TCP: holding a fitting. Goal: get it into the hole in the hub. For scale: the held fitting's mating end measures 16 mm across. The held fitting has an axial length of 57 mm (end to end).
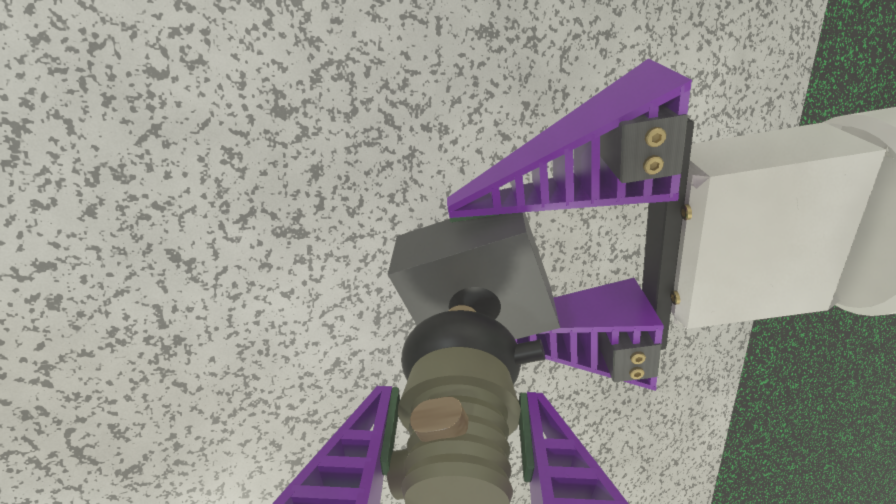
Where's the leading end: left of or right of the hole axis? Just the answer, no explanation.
Left
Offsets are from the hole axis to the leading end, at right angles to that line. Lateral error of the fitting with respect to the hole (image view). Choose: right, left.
Left
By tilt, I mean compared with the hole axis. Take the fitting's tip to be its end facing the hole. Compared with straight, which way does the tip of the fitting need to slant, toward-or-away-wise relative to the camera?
Away from the camera
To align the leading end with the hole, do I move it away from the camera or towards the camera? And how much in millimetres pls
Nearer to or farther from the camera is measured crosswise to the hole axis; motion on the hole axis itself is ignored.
Away, 1.7 mm
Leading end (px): (462, 316)
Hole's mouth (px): (474, 307)
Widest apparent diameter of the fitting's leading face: 31 px
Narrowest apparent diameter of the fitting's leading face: 22 px
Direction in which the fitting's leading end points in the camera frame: [0.05, -0.60, 0.80]
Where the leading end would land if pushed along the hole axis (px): (462, 303)
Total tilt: 3 deg
